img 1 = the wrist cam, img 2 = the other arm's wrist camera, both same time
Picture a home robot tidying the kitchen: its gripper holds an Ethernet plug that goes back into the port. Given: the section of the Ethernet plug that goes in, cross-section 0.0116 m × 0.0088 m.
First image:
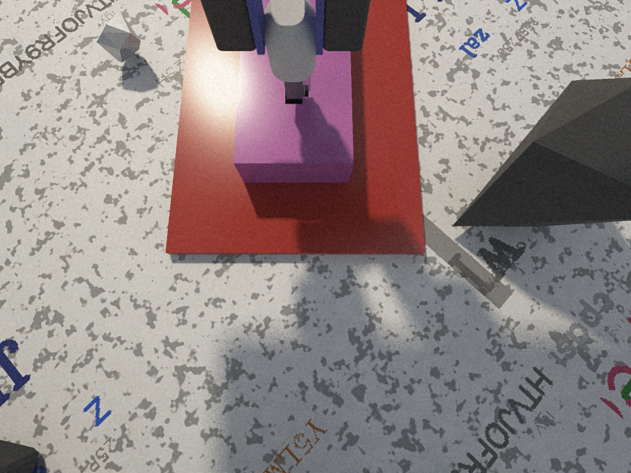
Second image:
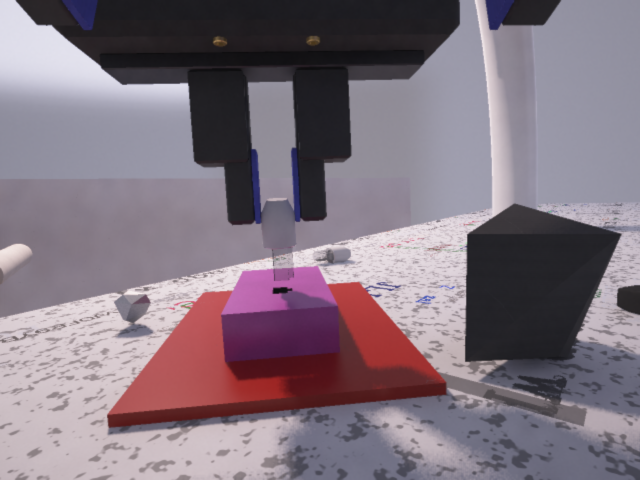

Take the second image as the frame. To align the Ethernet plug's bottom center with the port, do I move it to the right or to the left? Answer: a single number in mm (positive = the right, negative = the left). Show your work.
Bottom at (281, 276), port at (280, 290)
Gap along the axis ≈ 6.8 mm
Pushed straight in, it lands at (282, 291)
Its miss has a component of 2.4 px to the right
Scale that way ≈ 2.19 px/mm
Offset = 2.4 / 2.19 = 1.1 mm
Answer: -1.1
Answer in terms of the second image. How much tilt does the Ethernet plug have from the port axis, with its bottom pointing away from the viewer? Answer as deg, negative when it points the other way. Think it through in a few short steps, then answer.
If it were straight, the Ethernet plug would be seen about 78° from end-on
It's seen about 72° from end-on
Its rear end leans 78 - 72 = 6° toward the viewer, so its bottom points away from the viewer
Answer: +6
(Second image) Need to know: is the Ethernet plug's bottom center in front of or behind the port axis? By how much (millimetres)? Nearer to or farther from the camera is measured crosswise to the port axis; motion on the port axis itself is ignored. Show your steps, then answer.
The second image: bottom at (281, 276), port at (280, 290)
The first image: bottom at (295, 84), port at (294, 90)
Let g be the gap along the axis, d the offset away from the second image's camera, and s the offset to the right in the second image
s ≈ 1.1 mm
In the second image it looks 6.0 mm out along the axis: 0.97 g + 0.25 d = 6.0
In the first image it looks 2.0 mm out along the axis: 0.6 g + 0.8 d - 0.07 s = 2.0
Solving: g = 6.8 mm, d = -2.5 mm
Answer: In front, 2.5 mm
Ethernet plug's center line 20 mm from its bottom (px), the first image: (292, 47)
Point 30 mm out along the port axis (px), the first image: (287, 26)
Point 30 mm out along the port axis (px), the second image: (276, 225)
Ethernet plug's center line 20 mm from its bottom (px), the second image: (279, 233)
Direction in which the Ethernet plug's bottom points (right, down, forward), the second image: [0.04, 0.98, 0.22]
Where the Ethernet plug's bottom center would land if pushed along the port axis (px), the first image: (296, 96)
